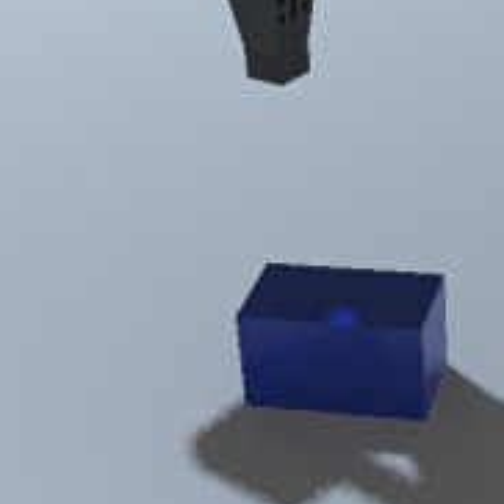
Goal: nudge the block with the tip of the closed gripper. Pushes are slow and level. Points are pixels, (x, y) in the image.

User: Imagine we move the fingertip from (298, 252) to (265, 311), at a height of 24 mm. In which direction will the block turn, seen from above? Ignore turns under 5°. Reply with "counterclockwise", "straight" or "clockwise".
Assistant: counterclockwise
